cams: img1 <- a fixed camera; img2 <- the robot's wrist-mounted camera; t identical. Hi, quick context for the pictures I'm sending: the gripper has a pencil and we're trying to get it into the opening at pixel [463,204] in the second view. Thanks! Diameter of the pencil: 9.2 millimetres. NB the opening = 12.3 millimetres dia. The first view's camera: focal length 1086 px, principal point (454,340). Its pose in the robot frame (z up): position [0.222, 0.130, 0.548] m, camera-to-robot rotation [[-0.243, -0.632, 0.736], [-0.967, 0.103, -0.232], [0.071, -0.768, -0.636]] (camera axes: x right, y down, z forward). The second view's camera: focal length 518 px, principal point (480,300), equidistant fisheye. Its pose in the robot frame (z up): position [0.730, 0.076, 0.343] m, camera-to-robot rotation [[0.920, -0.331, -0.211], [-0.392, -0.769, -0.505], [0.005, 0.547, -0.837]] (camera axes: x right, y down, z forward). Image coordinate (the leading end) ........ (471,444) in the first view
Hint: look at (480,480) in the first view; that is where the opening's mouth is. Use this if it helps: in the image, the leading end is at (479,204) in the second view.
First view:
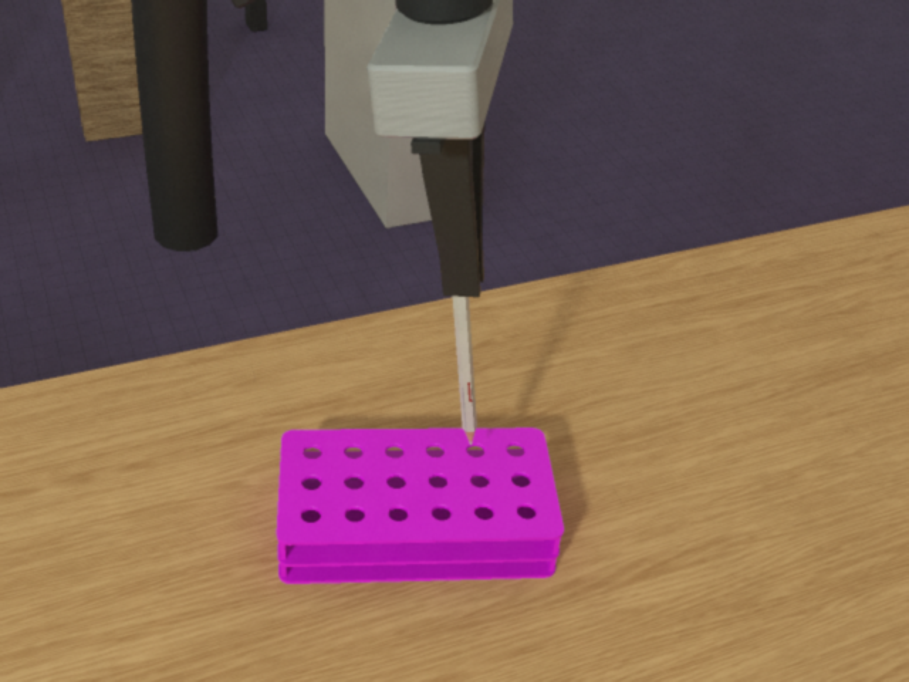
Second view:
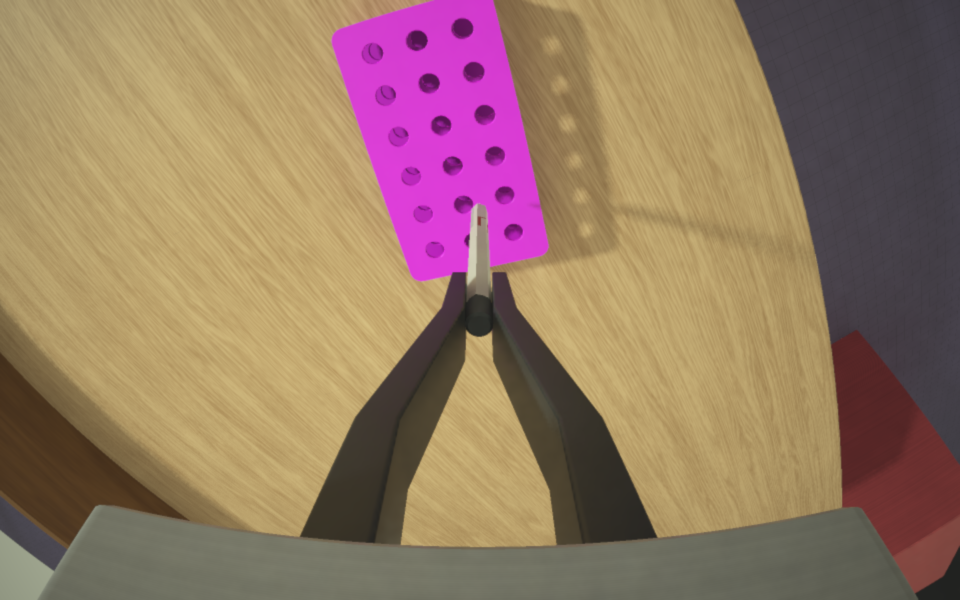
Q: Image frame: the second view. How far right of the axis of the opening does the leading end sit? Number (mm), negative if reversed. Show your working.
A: Leading end at (479,204), opening at (463,204)
Gap along the axis ≈ 20.8 mm
Pushed straight in, it lands at (479,191)
Its miss has a component of 15.2 px right
Scale that way ≈ 1.59 px/mm
Offset = 15.2 / 1.59 = 9.6 mm
So: 9.6
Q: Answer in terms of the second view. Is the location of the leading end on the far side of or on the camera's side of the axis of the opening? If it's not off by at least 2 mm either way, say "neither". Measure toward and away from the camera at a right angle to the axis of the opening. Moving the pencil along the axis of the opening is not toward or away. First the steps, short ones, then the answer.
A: The second view: leading end at (479,204), opening at (463,204)
The first view: leading end at (471,444), opening at (480,480)
Let g be the gap along the axis, d the offset away from the second view's camera, and s the offset to the right in the second view
s ≈ 9.5 mm
In the second view it looks -0.9 mm out along the axis: 0.39 g + 0.92 d - 0.03 s = -0.9
In the first view it looks 21.7 mm out along the axis: 0.69 g - 0.06 d + 0.72 s = 21.7
Solving: g = 20.7 mm, d = -9.4 mm
So: Camera's side
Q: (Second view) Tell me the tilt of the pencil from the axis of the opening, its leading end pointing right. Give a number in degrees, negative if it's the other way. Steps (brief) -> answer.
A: Leading end at (479,204)
50 mm back along its center line: (479,230)
If it were straight, that would be at (479,242)
The difference has a component of 0.9 px left
At about 2.0 px/mm, that's 0.9 / 2.0 = 0.4 mm
Its back end leans asin(0.4 / 50) = 0° that way
So: 0
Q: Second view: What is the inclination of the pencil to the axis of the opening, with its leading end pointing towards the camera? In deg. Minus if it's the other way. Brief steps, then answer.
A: If it were straight, the pencil would be seen about 23° from end-on
It's seen about 15° from end-on
Its back end leans 23 - 15 = 8° towards the camera, so its leading end points away from the camera
So: -8
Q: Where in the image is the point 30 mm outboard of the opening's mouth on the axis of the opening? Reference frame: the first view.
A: (484,446)
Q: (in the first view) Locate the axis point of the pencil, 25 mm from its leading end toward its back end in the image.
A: (469,415)
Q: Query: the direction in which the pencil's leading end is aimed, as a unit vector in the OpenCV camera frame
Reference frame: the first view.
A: [0.06, 0.78, 0.62]
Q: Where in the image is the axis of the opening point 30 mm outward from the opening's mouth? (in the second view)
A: (462,224)
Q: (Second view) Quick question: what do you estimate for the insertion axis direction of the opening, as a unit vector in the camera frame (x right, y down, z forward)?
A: [0.00, -0.55, 0.84]
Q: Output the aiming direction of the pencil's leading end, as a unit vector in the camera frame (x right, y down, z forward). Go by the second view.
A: [0.00, -0.43, 0.90]
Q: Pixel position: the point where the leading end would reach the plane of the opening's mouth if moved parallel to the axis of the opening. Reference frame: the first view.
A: (468,466)
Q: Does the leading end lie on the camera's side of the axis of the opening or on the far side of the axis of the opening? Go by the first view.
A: Far side
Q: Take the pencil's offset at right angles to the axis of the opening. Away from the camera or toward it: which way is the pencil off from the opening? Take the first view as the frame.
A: away
